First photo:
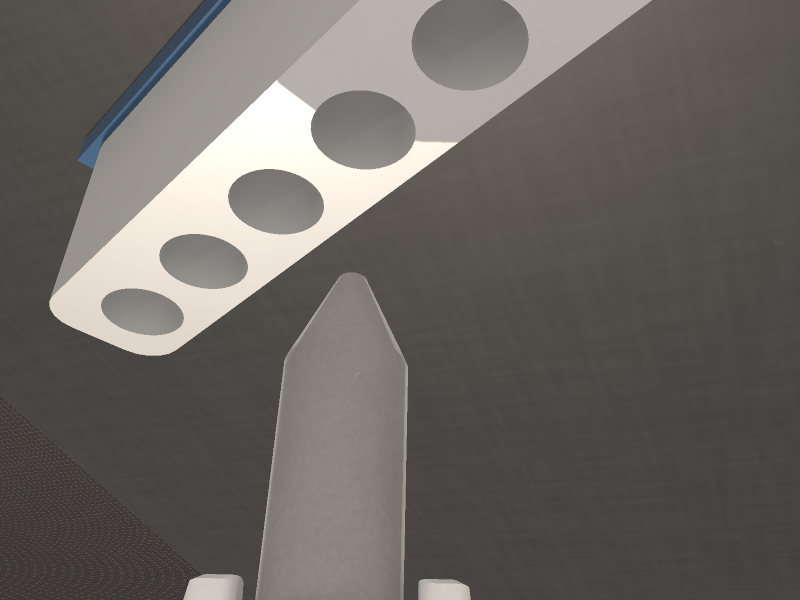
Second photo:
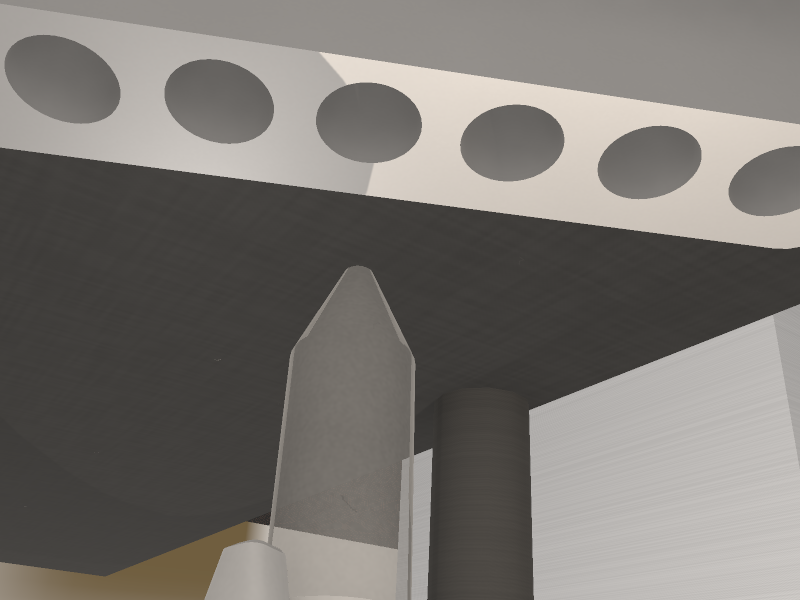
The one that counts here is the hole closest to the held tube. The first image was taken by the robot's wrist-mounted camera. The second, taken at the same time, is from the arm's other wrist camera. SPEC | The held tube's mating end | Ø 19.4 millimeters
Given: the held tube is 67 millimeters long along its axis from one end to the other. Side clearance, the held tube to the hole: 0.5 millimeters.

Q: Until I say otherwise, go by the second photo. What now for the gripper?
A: It's lined up and straight, so push it straight in.
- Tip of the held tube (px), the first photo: x=352, y=281
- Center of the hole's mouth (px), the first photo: x=363, y=131
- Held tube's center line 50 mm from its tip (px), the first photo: x=331, y=575
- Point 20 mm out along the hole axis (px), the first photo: x=357, y=207
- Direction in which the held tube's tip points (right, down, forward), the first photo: [0.02, -0.80, 0.59]
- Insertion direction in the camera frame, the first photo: [0.02, -0.80, 0.59]
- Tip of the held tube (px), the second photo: x=358, y=274
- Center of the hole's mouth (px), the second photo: x=369, y=124
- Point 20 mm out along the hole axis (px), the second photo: x=363, y=200
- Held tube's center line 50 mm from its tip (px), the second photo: x=338, y=571
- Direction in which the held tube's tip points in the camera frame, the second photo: [0.02, -0.80, 0.60]
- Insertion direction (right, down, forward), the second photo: [0.02, -0.80, 0.59]
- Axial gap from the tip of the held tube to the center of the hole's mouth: 36.8 mm
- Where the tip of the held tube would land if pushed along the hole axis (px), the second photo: x=368, y=124
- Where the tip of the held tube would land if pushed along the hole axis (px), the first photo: x=363, y=131
